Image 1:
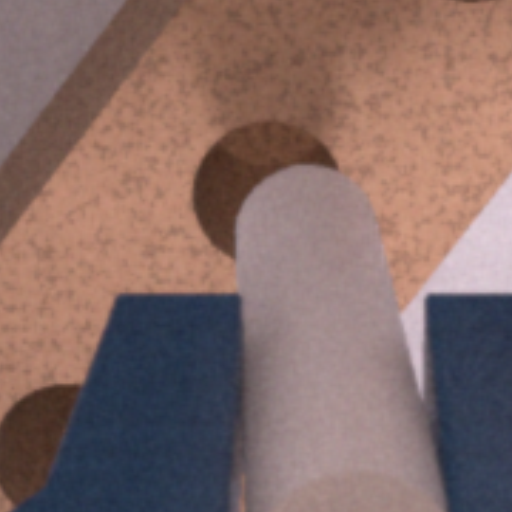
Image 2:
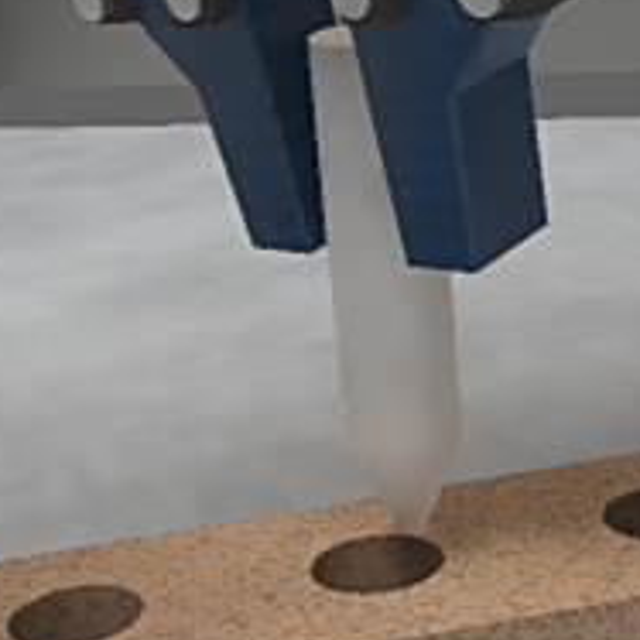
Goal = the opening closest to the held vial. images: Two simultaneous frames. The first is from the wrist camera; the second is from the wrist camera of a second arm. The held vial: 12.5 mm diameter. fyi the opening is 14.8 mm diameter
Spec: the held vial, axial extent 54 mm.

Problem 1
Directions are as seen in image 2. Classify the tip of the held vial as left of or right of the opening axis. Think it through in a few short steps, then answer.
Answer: Leading end at (411, 528), opening at (377, 563)
Gap along the axis ≈ 3.7 mm
Pushed straight in, it lands at (415, 559)
Its miss has a component of 38.6 px right
Scale that way ≈ 9.2 px/mm
Offset = 38.6 / 9.2 = 4.2 mm
So: right
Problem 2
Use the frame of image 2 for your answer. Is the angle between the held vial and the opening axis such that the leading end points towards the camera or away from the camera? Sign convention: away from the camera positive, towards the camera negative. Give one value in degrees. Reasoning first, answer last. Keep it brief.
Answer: If it were straight, the held vial would be seen about 66° from end-on
It's seen about 64° from end-on
Its back end leans 66 - 64 = 2° towards the camera, so its leading end points away from the camera
So: 2
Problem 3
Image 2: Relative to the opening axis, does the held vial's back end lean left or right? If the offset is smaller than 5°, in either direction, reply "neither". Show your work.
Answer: Leading end at (411, 528)
30 mm back along its center line: (390, 265)
If it were straight, that would be at (381, 263)
The difference has a component of 7.9 px right
At about 9.66 px/mm, that's 7.9 / 9.66 = 0.8 mm
Its back end leans asin(0.8 / 30) = 2° that way, so its leading end points left
So: neither
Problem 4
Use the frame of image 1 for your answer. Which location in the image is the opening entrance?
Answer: (268, 194)
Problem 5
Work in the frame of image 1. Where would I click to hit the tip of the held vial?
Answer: (299, 180)
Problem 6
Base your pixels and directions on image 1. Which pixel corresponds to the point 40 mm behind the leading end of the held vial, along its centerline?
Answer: (333, 427)
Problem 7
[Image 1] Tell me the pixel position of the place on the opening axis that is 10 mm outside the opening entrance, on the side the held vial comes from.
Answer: (267, 241)
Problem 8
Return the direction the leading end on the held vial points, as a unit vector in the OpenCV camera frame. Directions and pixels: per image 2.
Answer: [0.10, 0.95, 0.30]
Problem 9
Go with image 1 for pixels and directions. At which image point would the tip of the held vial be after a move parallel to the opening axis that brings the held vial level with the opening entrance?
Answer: (298, 164)
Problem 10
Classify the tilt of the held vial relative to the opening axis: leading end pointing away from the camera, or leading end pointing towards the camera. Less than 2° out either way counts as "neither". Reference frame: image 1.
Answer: neither
